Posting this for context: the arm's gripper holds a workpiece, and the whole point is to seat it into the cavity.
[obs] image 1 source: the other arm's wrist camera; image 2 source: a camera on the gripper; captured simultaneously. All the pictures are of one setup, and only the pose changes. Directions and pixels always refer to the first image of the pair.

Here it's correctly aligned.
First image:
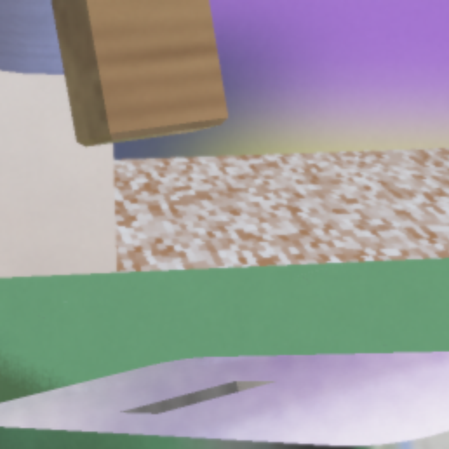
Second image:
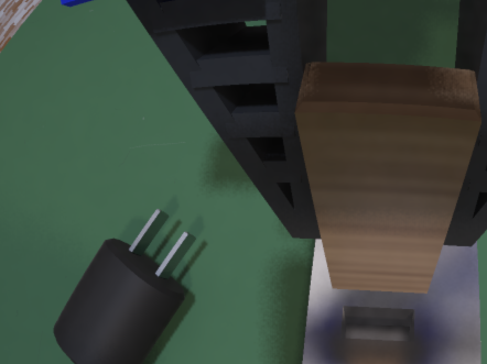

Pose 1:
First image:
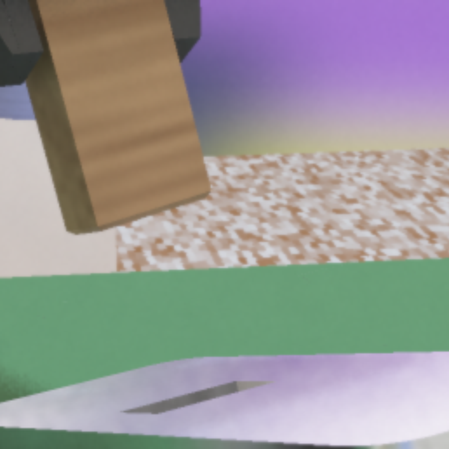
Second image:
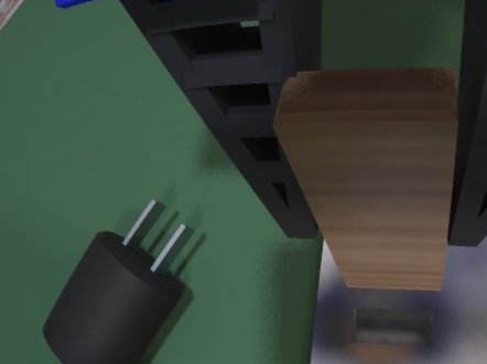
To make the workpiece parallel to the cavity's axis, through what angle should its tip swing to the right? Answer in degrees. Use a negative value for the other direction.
-5
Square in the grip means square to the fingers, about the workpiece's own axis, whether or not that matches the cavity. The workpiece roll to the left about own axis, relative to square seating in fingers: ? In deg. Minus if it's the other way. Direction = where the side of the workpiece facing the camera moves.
1
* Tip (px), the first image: (141, 216)
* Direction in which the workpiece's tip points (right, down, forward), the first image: [0.25, 0.94, 0.21]

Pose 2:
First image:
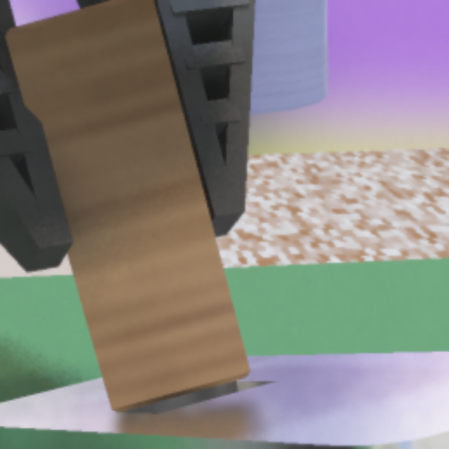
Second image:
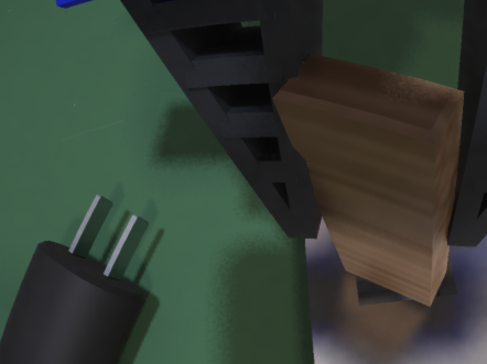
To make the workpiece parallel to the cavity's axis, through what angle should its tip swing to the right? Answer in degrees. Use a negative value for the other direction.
-5
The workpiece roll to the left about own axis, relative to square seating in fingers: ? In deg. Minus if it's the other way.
24
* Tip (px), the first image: (181, 390)
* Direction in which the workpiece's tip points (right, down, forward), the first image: [0.26, 0.94, 0.21]

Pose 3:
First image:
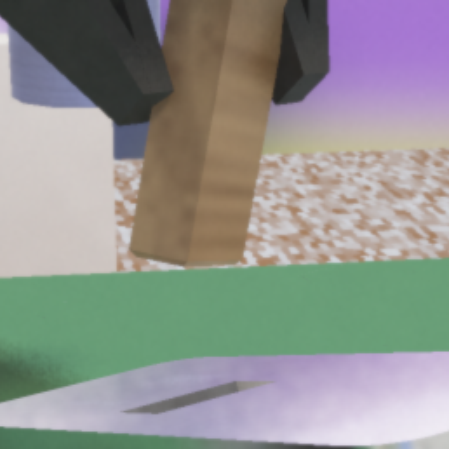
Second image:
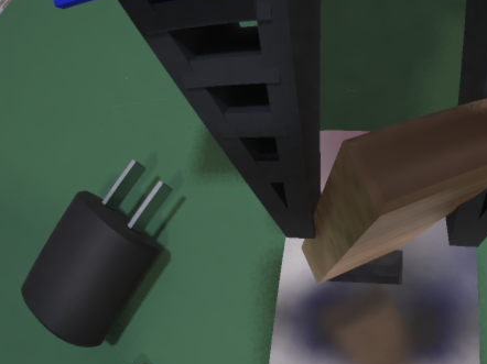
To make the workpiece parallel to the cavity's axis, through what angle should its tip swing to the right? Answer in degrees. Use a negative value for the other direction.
20
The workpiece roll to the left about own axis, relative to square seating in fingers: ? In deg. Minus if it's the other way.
-29
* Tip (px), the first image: (186, 261)
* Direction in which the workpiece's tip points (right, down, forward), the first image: [-0.17, 0.97, 0.19]

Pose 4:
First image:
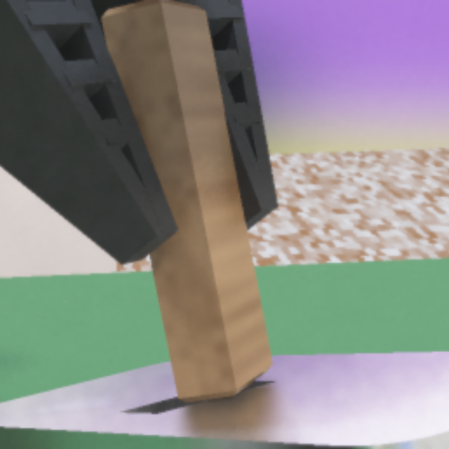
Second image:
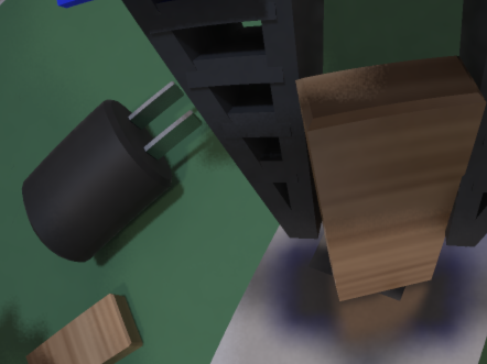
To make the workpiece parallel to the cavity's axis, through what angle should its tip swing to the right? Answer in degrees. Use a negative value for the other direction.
-2
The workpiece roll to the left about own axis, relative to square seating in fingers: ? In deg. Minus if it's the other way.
-17
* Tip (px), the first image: (228, 386)
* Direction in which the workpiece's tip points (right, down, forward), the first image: [0.20, 0.97, 0.15]

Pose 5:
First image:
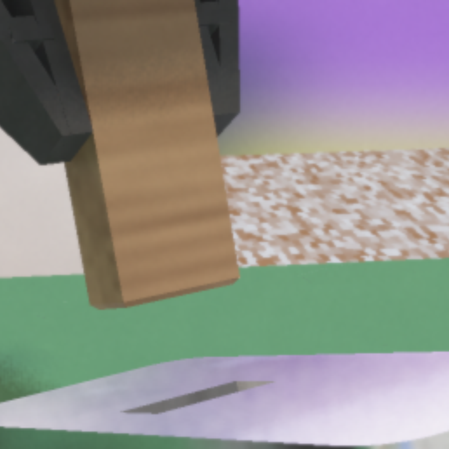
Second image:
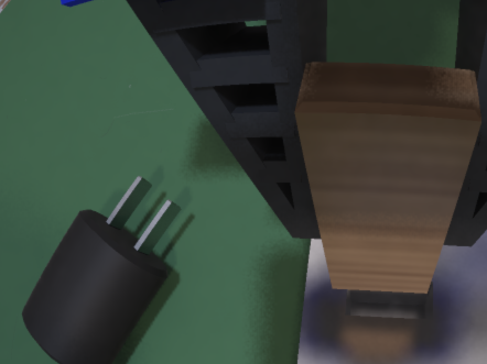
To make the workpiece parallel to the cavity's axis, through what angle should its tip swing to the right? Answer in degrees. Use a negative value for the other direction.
0
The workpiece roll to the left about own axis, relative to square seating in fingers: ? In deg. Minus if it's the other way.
0
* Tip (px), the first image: (166, 296)
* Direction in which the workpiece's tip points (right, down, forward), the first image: [0.17, 0.97, 0.15]
